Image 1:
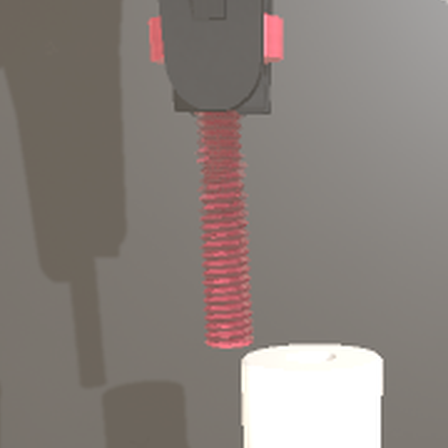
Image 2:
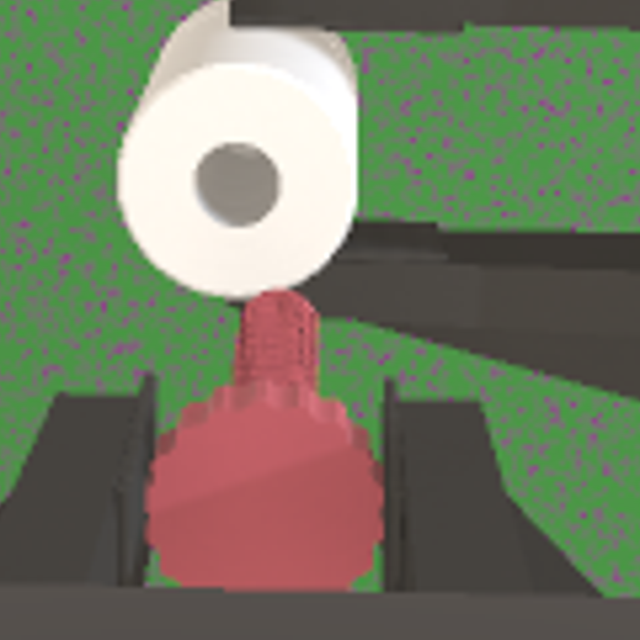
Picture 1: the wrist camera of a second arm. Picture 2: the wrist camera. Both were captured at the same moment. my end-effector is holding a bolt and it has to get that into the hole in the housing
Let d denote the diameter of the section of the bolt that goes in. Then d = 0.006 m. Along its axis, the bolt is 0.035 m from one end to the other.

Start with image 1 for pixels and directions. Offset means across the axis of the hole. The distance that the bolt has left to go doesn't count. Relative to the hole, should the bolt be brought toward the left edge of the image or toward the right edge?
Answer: It should be brought toward the right edge.

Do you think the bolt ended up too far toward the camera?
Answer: Yes

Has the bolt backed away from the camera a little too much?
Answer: No

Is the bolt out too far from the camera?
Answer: No
